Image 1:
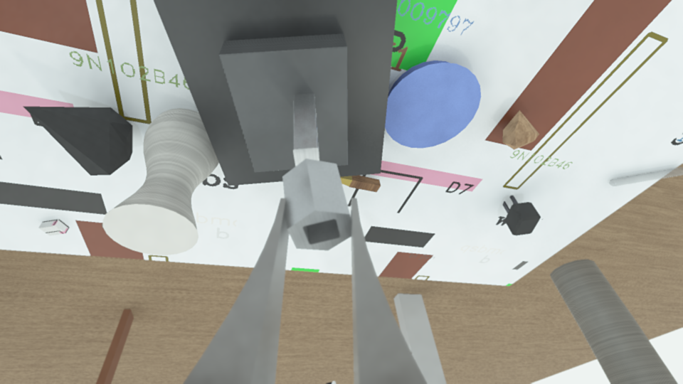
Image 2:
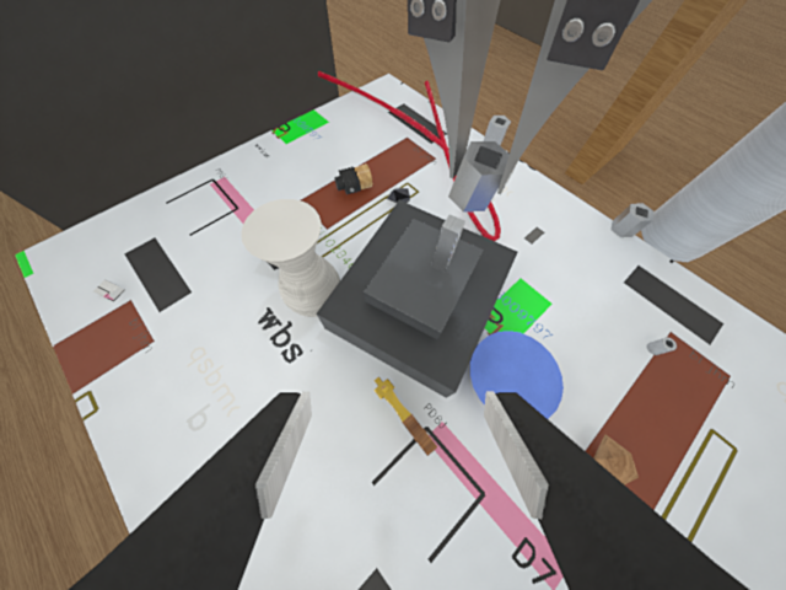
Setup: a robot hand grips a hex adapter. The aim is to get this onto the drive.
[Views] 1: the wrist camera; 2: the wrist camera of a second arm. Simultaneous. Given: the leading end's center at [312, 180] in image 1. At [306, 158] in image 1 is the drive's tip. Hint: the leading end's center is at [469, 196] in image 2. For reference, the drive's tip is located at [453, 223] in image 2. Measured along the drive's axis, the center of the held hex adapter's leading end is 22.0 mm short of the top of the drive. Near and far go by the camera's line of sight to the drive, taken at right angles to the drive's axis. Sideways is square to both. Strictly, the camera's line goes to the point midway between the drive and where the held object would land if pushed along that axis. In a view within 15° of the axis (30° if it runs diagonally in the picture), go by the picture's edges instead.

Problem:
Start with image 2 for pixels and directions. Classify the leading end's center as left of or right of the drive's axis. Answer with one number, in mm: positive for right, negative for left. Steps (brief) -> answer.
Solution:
Leading end at [469, 196], drive at [453, 223]
Gap along the axis ≈ 22.0 mm
Pushed straight on, it lands at [460, 220]
Its miss has a component of 5.2 px right
Scale that way ≈ 1.45 px/mm
Offset = 5.2 / 1.45 = 3.6 mm
=> 3.6
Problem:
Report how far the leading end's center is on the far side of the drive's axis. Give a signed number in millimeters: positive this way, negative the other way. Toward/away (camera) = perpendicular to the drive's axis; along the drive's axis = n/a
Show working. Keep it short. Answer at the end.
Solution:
Image 2: leading end at [469, 196], drive at [453, 223]
Image 1: leading end at [312, 180], drive at [306, 158]
Let g be the gap along the axis, d the offset away from image 2's camera, and s the offset to the right in image 2
s ≈ 3.6 mm
In image 2 it looks 18.3 mm out along the axis: 0.67 g + 0.74 d - 0.01 s = 18.3
In image 1 it looks 10.2 mm out along the axis: 0.66 g - 0.74 d - 0.17 s = 10.2
Solving: g = 21.9 mm, d = 4.9 mm
=> 4.9
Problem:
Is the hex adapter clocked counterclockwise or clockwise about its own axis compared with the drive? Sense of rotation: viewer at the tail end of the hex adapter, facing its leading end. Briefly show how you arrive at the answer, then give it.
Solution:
Across its leading end, its midline runs from [451, 189] to [487, 203]
Matched to the drive, that would run from [452, 187] to [486, 205]
So it's rolled about 7° counterclockwise
=> counterclockwise
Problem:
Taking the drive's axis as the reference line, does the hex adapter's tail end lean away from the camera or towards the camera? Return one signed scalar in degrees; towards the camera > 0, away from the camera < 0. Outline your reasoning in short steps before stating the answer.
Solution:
If it were straight, the hex adapter would be seen about 47° from end-on
It's seen about 47° from end-on
Its tail end leans 47 - 47 = 0°
=> 0
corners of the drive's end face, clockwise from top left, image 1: [292, 149], [318, 147], [319, 166], [295, 168]
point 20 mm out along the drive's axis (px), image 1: [307, 186]
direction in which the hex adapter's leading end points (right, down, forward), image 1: [-0.18, -0.72, 0.67]
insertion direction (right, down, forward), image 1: [-0.09, -0.73, 0.68]
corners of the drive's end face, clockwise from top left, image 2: [449, 214], [466, 221], [458, 233], [441, 226]
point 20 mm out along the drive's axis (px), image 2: [461, 202]
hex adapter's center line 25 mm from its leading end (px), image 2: [485, 163]
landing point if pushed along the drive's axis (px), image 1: [311, 149]
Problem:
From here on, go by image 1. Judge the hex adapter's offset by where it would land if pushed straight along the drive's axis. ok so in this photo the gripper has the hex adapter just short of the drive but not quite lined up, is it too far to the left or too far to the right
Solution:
too far to the right
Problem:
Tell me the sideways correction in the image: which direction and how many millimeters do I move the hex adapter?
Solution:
Left, 2.4 mm
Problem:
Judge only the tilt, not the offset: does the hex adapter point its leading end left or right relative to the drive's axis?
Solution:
left
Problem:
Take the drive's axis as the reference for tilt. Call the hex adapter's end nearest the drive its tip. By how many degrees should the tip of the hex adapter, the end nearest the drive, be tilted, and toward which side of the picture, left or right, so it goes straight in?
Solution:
5° to the right
